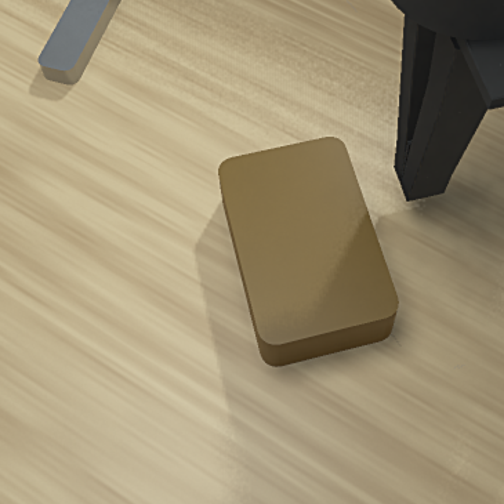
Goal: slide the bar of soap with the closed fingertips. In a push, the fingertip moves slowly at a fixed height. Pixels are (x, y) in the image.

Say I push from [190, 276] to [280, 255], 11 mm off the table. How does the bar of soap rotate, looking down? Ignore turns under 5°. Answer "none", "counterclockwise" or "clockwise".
none
